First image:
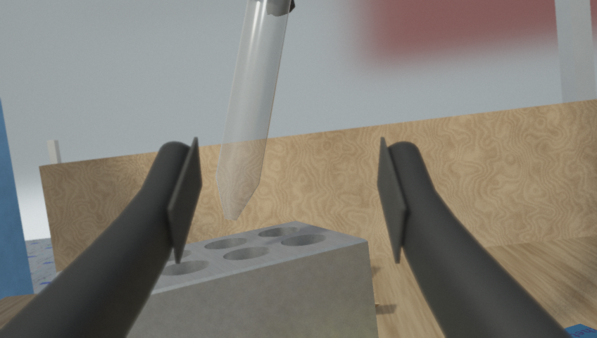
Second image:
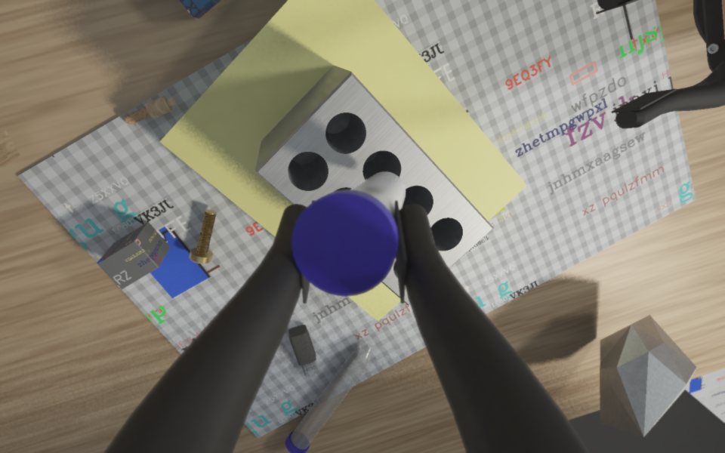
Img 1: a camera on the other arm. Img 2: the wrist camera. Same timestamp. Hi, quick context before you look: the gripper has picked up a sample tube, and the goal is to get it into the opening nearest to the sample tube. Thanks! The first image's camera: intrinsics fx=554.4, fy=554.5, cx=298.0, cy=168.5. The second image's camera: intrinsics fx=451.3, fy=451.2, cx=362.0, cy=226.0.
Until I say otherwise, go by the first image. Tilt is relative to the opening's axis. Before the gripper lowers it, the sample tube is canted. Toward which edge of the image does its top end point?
Right
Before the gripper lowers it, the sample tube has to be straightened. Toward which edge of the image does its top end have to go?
Left
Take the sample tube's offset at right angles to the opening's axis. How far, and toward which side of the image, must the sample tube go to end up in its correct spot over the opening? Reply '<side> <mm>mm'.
right 4.7mm
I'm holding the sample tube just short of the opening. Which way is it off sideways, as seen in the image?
Left.
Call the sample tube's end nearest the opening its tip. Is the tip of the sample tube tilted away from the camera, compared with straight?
No
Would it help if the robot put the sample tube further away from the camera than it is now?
No
